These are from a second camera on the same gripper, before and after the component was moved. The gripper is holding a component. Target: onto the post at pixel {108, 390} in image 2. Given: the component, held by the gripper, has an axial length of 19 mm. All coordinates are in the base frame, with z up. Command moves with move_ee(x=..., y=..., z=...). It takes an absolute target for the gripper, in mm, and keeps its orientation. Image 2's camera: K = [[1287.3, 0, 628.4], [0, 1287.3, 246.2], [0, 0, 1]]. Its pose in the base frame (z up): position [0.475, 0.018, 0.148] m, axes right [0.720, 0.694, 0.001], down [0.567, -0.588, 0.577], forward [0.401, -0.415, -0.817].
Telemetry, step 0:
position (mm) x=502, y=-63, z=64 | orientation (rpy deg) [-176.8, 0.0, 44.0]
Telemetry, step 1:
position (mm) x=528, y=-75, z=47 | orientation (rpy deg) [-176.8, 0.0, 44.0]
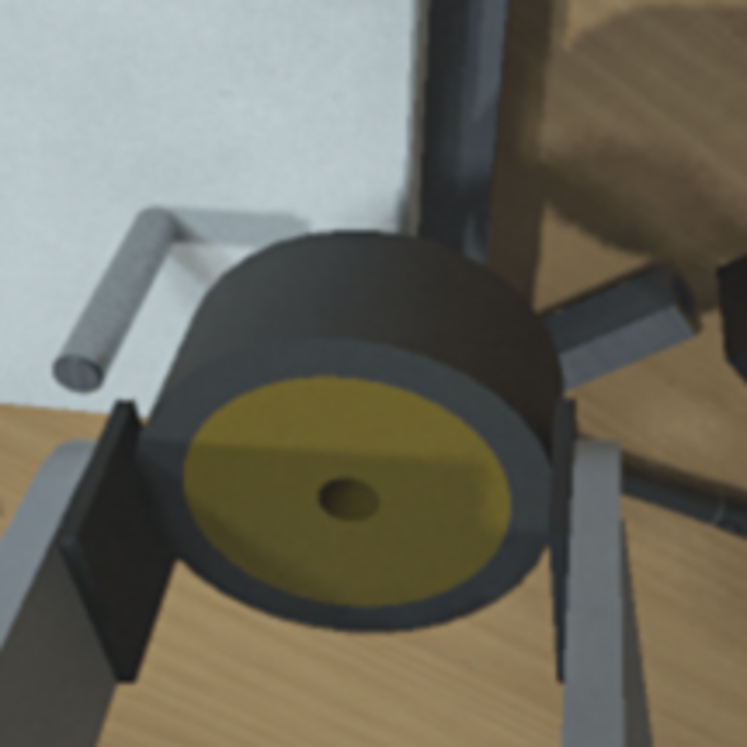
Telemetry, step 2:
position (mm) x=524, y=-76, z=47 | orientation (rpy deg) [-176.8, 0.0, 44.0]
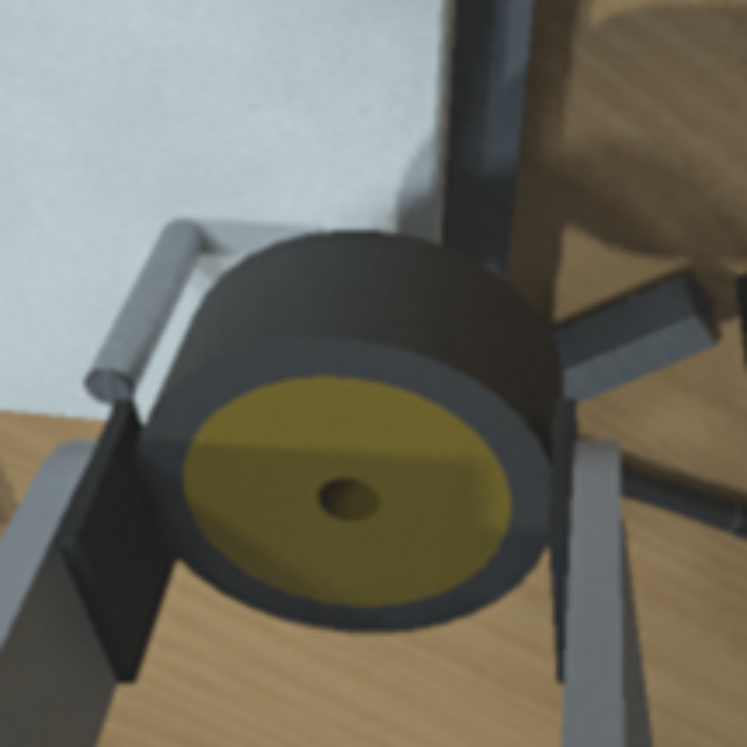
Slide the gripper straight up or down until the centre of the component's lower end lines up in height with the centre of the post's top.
move_ee(x=524, y=-76, z=47)

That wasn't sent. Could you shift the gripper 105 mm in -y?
move_ee(x=524, y=-181, z=47)

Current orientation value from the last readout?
[-176.8, 0.0, 44.0]
